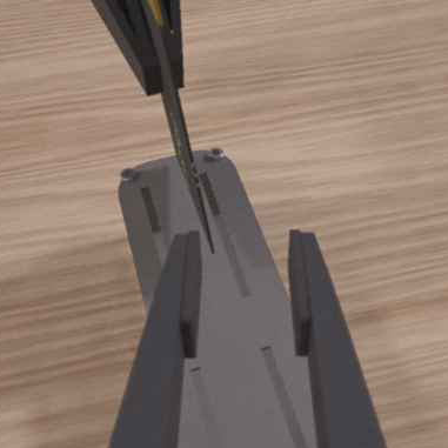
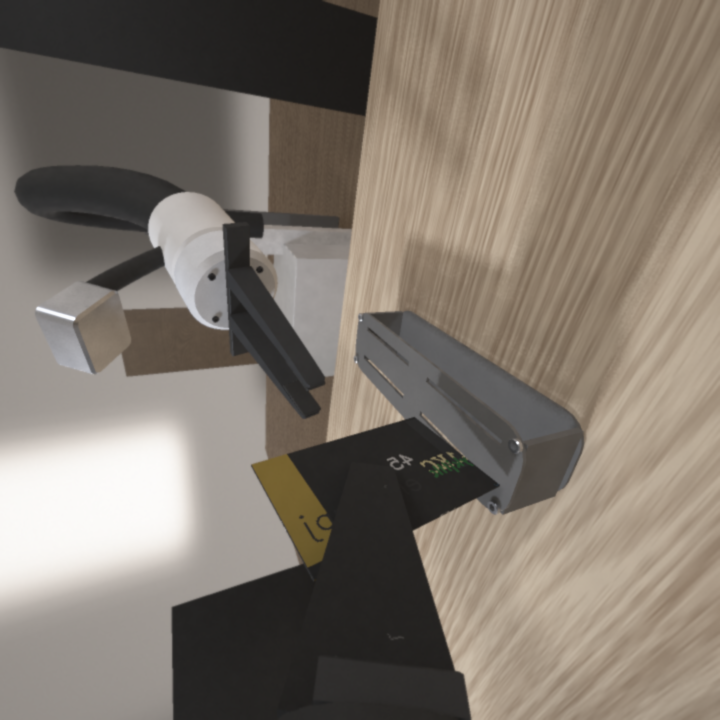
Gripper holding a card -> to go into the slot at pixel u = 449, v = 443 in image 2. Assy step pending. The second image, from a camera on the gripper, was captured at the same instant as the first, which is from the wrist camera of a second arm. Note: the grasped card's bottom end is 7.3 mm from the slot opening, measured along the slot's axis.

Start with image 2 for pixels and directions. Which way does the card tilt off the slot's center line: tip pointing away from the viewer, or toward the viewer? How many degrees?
away, 8°
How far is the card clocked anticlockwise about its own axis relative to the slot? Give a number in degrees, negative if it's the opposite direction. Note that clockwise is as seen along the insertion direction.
0
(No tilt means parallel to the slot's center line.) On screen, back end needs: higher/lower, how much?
Higher, 5°
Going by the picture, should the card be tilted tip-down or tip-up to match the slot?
tip-down
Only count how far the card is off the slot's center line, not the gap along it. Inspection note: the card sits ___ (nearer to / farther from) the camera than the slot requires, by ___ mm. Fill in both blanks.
Nearer to, 11.7 mm
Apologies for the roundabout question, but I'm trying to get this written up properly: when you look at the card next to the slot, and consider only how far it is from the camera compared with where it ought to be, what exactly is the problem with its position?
It's too close to the camera
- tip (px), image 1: [194, 201]
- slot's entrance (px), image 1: [222, 230]
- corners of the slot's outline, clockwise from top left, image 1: [198, 174], [206, 172], [251, 295], [242, 298]
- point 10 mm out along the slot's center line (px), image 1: [220, 211]
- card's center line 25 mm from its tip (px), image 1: [179, 138]
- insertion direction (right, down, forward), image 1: [0.03, 0.54, 0.84]
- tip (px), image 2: [452, 447]
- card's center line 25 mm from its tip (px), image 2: [412, 462]
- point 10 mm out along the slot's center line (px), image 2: [433, 447]
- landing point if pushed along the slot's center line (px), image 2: [464, 444]
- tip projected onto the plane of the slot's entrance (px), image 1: [196, 214]
